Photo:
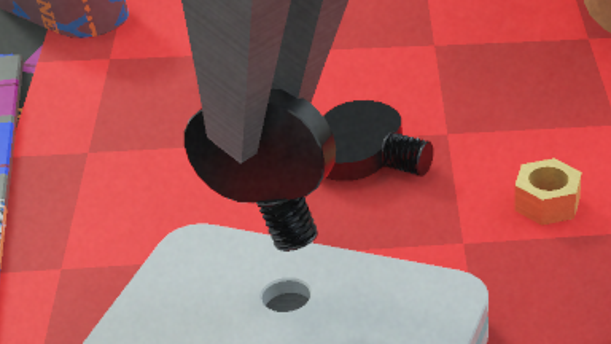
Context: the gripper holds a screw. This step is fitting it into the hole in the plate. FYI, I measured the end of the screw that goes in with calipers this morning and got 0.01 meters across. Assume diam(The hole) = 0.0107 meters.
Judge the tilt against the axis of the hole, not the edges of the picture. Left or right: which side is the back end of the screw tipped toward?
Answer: Left

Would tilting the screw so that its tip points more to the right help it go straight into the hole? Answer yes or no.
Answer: no

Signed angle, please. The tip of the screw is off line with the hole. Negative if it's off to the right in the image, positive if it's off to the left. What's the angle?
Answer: -12°

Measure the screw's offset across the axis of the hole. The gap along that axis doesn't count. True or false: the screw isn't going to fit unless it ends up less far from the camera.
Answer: False

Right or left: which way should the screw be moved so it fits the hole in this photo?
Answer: left

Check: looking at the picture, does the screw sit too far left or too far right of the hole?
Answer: Too far right

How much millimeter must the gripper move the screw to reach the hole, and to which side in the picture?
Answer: 4 mm to the left

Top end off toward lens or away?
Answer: away
